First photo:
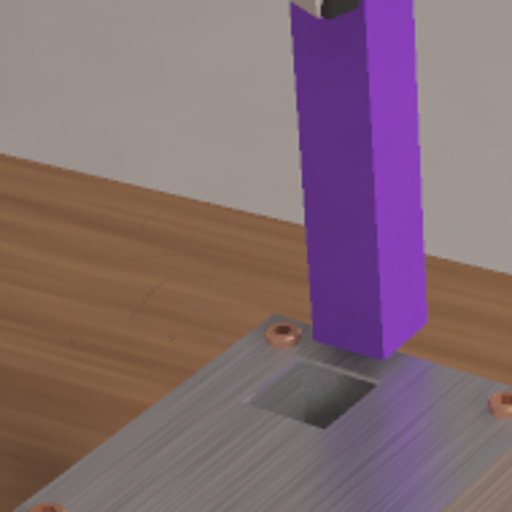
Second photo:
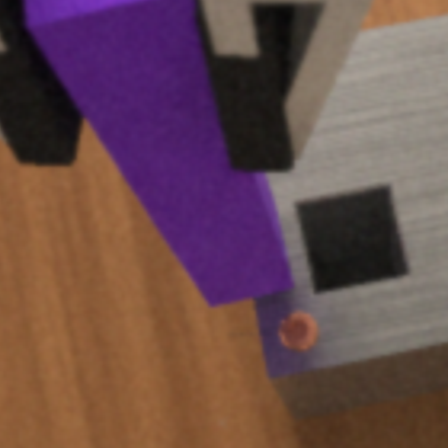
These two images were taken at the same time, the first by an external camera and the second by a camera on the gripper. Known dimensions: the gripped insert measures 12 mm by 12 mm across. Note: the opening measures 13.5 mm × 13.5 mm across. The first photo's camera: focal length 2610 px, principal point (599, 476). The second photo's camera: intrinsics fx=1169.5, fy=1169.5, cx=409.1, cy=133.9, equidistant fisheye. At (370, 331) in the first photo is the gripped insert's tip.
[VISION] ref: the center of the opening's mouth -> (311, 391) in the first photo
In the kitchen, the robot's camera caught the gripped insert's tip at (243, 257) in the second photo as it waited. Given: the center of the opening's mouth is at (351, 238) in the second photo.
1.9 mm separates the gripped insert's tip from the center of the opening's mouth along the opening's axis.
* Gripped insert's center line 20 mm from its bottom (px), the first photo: (363, 210)
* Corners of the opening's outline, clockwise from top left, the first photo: (244, 401), (300, 357), (377, 382), (323, 427)
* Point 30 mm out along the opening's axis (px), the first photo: (298, 204)
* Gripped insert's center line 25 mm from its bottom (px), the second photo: (216, 199)
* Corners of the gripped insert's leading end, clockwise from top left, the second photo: (194, 226), (276, 207), (295, 288), (210, 307)
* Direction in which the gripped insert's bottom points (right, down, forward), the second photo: [0.00, 0.37, 0.93]
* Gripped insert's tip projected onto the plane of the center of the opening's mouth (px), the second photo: (245, 260)
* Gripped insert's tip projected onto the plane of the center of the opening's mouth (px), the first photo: (371, 342)
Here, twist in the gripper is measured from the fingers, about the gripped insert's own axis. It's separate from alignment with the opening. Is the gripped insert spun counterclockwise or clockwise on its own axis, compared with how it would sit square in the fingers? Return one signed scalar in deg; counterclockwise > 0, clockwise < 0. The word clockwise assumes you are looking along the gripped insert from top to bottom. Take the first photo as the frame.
16
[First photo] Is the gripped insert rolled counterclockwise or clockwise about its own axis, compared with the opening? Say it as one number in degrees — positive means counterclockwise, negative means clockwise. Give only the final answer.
2
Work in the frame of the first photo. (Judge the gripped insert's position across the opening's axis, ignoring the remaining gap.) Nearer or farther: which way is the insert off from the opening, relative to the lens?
Farther
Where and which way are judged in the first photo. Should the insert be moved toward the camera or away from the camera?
toward the camera
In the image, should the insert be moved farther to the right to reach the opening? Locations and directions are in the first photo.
No
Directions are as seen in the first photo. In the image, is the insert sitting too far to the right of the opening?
Yes
